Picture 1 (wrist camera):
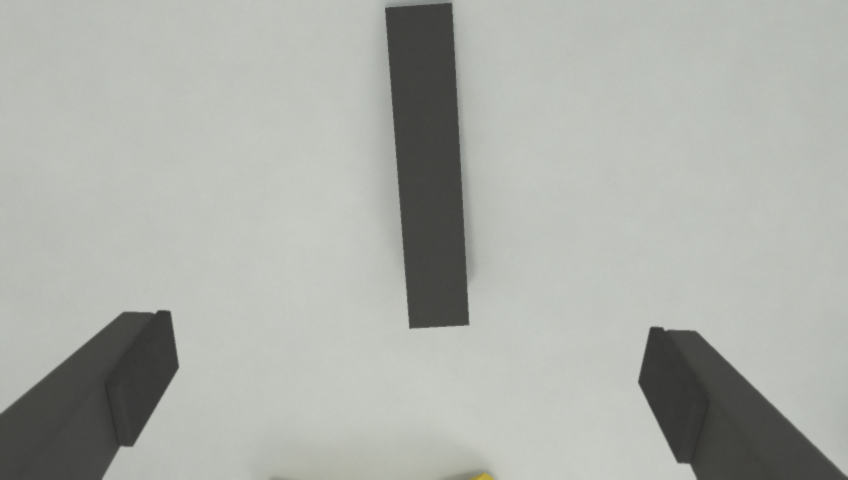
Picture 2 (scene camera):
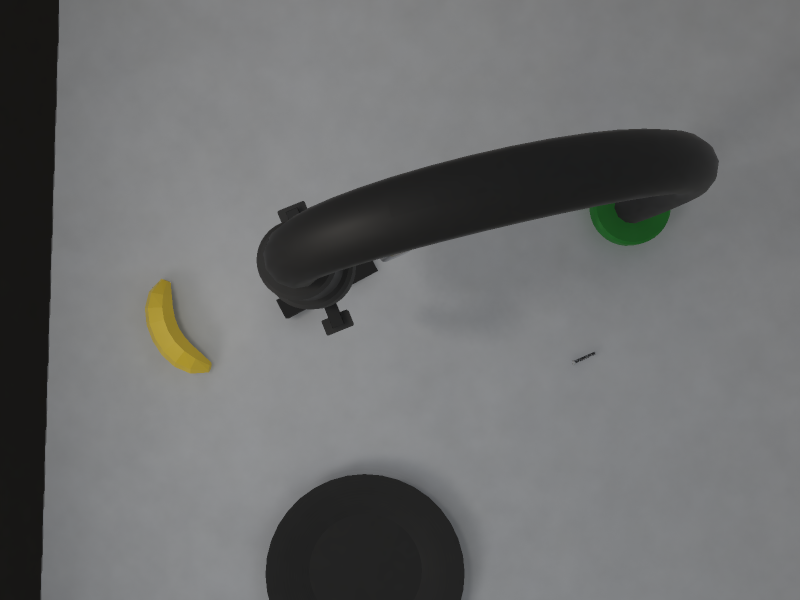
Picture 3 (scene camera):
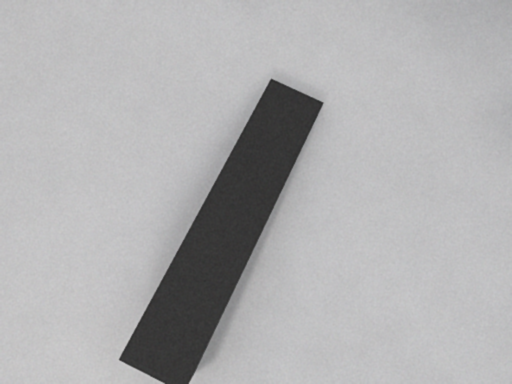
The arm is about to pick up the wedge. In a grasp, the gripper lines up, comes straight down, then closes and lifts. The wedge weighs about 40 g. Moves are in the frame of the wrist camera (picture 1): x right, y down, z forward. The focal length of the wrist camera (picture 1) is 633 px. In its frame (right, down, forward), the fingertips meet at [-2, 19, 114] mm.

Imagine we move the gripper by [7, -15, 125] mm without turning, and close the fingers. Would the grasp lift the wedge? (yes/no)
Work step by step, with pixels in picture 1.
Open fingertips: [326, 246] and [548, 254]
Their height above the table: 26 mm
Way in: clear.
Between the pads: nothing. They close 3 mm short of it.
Answer: no

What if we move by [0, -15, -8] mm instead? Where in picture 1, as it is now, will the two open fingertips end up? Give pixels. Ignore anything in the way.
[157, 255] and [659, 272]

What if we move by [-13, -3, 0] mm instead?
[104, 323] and [572, 339]
